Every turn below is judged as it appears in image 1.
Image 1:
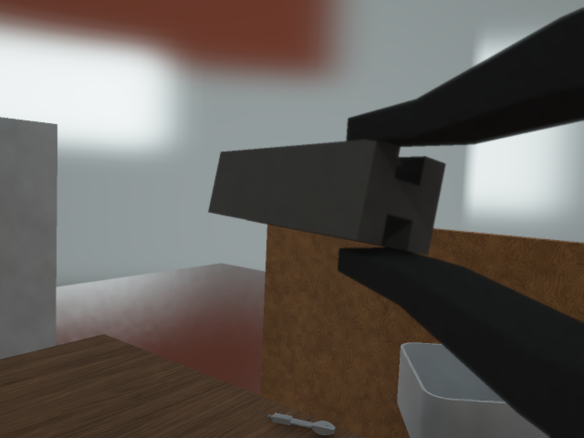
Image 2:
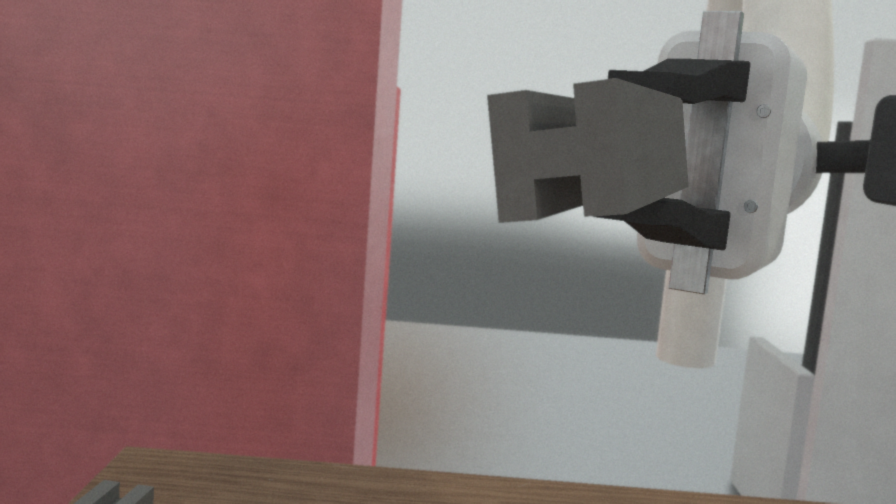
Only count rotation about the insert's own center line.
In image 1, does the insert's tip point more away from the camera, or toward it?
Away
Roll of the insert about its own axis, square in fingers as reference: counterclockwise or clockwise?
Clockwise
